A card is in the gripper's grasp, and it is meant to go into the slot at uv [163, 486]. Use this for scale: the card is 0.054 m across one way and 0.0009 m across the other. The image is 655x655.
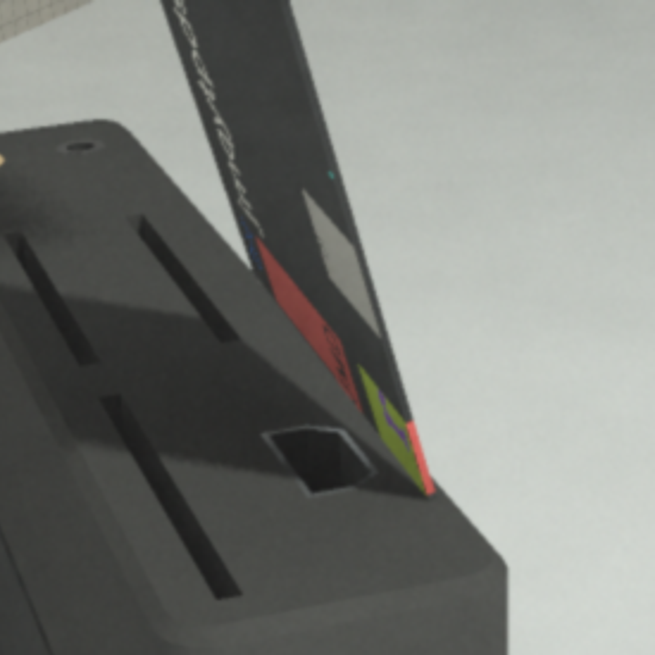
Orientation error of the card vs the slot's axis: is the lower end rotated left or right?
right
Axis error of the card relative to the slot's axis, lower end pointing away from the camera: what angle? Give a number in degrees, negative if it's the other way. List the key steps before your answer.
If it were straight, the card would be seen about 67° from end-on
It's seen about 53° from end-on
Its top leans 67 - 53 = 14° closer to the camera, so its lower end points farther from the camera
Final answer: 14
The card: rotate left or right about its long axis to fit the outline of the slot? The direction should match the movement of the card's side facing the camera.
left
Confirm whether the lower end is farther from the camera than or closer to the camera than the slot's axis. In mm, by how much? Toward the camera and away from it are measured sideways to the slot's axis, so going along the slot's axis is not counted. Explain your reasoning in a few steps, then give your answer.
Lower end at (337, 376), slot at (163, 486)
Gap along the axis ≈ 4.8 mm
Pushed straight in, it lands at (339, 413)
Its miss has a component of 61.3 px farther from the camera
Scale that way ≈ 3.61 px/mm
Offset = 61.3 / 3.61 = 17.0 mm
Final answer: farther, 17.0 mm
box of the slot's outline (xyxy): [97, 393, 243, 600]
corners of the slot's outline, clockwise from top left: (97, 397), (120, 393), (243, 595), (216, 600)
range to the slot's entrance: 23.9 cm
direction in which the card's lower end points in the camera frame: [0.27, 0.70, 0.66]
